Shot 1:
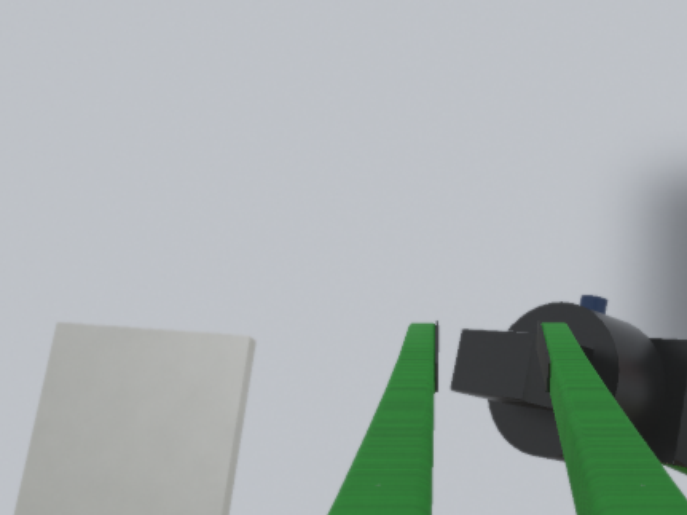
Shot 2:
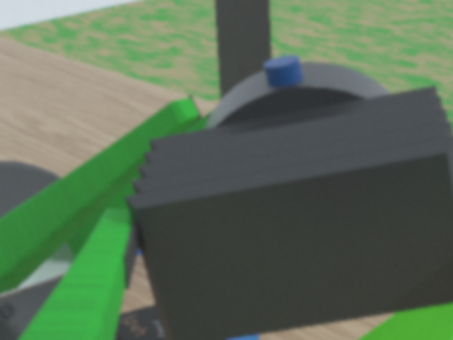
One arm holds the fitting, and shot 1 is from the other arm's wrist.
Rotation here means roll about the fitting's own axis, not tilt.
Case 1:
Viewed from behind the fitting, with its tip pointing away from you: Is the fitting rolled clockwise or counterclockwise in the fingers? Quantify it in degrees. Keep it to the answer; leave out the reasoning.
counterclockwise, 12.2 degrees

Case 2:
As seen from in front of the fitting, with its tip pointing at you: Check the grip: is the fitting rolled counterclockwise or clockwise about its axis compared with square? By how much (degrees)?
clockwise, 12.2 degrees

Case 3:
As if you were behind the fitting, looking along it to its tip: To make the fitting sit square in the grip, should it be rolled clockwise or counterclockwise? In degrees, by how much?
clockwise, 12.2 degrees
